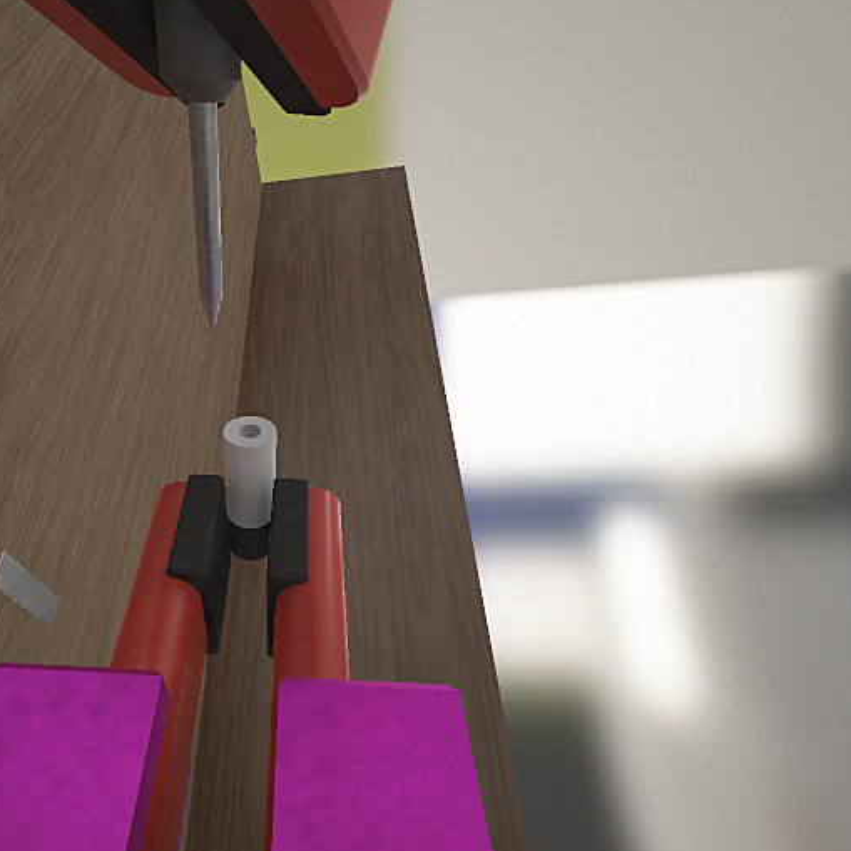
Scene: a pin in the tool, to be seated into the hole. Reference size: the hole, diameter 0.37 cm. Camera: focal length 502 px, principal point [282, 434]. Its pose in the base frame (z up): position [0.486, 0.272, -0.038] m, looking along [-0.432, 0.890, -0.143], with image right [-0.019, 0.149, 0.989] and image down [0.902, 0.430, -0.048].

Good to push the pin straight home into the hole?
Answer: No. Move the pin 4.9 mm right and 5.0 mm farther from the camera. Then guide it straight in.

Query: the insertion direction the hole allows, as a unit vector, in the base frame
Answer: [0.47, 0.87, -0.15]

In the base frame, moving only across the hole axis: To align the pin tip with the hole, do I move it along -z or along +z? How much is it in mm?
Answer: +z, 3.8 mm

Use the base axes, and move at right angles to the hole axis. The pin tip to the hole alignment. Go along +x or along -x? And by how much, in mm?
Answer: -x, 4.9 mm

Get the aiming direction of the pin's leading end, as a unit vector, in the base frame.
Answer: [0.46, 0.87, -0.17]

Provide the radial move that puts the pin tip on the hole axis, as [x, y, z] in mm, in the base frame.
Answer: [-4.9, 3.3, 3.8]

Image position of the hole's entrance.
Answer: [249, 431]

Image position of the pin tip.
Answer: [212, 327]

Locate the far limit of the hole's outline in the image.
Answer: [249, 424]

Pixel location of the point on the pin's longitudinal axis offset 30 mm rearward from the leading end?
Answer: [199, 36]

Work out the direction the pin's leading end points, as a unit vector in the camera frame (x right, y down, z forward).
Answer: [-0.04, 0.80, 0.60]

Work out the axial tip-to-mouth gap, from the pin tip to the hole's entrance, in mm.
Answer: 20.6 mm

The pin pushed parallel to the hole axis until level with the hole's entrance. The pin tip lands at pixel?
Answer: [220, 451]

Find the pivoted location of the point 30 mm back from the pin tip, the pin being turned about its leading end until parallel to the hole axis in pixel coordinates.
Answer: [194, 36]

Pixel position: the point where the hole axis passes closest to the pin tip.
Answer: [248, 311]
